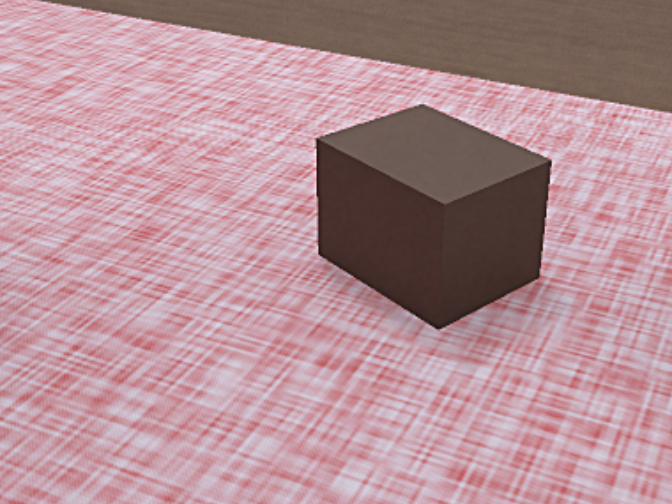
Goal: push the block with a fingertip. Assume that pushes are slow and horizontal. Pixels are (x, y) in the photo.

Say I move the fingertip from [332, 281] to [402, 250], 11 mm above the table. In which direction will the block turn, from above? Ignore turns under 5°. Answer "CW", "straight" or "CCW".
straight
